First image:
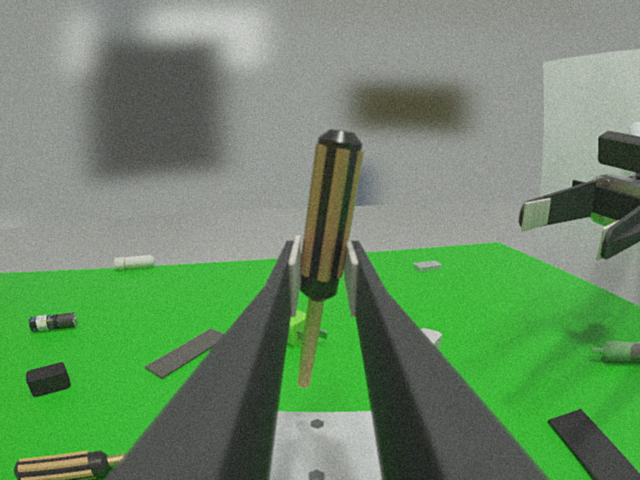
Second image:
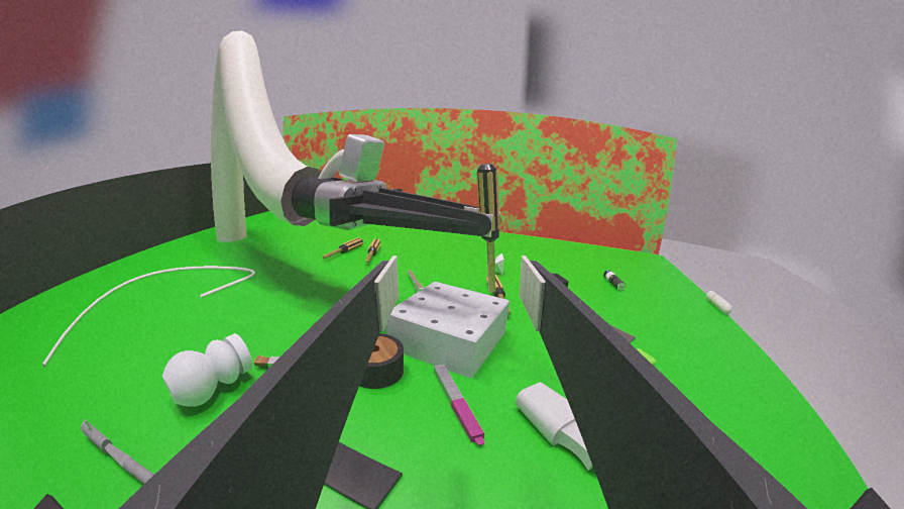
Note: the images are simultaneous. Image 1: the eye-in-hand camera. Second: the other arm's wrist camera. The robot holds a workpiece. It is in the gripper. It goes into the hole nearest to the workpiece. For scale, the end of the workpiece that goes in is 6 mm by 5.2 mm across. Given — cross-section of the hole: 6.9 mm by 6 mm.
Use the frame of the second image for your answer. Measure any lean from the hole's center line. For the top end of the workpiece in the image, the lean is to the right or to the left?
left
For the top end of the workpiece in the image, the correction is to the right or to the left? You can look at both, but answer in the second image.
right
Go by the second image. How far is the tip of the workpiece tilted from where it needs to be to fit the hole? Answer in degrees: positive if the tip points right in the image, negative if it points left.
+7°
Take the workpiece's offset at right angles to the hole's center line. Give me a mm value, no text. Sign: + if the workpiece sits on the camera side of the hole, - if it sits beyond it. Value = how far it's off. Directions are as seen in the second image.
-4
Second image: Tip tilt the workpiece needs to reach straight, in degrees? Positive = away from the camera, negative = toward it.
-6°
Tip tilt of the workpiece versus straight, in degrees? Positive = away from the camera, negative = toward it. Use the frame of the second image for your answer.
+6°
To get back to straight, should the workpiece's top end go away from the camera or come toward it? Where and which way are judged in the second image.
Away
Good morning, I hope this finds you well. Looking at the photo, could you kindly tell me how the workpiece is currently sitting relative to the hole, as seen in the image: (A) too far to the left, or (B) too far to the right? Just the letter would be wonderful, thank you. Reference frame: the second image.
B
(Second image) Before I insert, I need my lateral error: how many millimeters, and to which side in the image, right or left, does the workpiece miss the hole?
4 mm, right
